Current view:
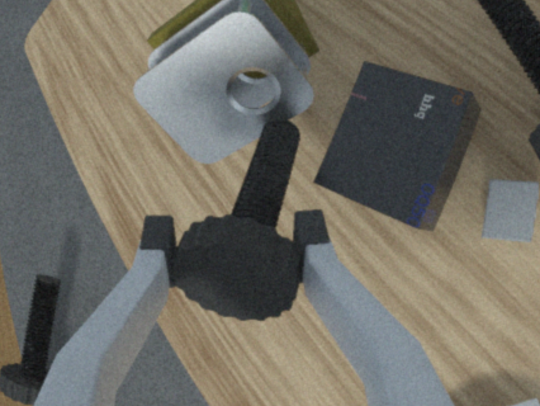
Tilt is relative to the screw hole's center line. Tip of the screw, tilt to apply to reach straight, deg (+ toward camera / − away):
-3°
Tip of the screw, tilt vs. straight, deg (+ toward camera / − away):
3°
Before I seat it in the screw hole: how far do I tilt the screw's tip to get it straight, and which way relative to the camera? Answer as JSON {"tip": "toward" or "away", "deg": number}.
{"tip": "away", "deg": 3}
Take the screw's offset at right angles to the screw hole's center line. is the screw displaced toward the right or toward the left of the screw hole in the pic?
toward the right
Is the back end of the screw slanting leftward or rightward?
It slants leftward.
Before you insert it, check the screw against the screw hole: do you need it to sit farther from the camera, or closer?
Closer
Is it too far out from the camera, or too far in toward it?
Too far out from the camera, 17.1 mm.
